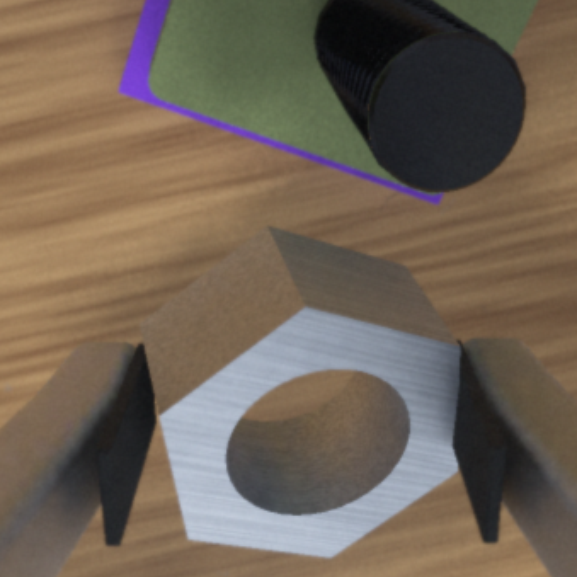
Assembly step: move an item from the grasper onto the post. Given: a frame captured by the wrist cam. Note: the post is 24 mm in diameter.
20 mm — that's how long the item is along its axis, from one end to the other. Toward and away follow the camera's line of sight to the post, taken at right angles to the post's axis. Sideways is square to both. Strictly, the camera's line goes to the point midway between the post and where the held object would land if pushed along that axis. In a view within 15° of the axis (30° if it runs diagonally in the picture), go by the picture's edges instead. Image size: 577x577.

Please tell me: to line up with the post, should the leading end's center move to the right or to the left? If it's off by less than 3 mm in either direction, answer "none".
Right
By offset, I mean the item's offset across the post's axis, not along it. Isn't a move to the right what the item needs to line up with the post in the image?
Yes
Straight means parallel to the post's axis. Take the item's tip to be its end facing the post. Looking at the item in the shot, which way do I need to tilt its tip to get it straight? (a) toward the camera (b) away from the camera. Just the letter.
b
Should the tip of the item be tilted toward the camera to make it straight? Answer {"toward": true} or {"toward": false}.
{"toward": false}
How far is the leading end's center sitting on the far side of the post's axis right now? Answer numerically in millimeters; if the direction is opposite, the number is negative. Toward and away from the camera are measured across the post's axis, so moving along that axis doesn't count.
18.0
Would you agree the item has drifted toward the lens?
No
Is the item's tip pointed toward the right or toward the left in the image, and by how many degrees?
Toward the left, 4°
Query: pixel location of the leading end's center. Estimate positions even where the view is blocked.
[282, 355]
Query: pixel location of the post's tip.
[448, 117]
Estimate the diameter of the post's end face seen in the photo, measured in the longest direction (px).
159 px
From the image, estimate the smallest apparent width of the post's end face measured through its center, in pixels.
141 px
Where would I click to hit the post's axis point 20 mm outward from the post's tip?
[489, 159]
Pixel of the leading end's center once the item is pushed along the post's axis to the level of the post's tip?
[276, 323]
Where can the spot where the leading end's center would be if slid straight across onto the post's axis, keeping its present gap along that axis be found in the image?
[467, 137]
